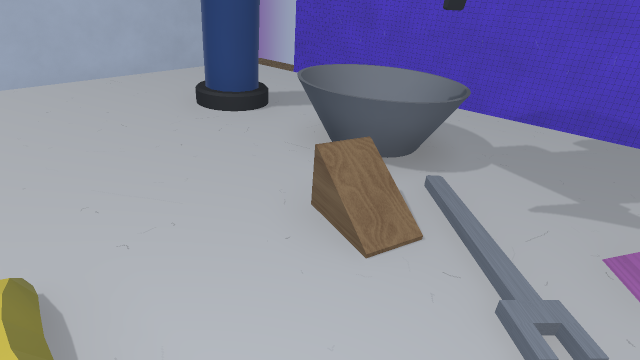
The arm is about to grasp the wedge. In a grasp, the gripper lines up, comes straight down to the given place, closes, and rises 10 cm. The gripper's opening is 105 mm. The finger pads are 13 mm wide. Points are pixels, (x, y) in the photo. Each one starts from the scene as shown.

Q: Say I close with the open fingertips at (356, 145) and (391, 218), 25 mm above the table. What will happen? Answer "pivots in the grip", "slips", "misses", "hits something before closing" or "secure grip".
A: hits something before closing

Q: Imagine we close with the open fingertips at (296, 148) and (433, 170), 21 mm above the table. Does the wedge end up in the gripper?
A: No
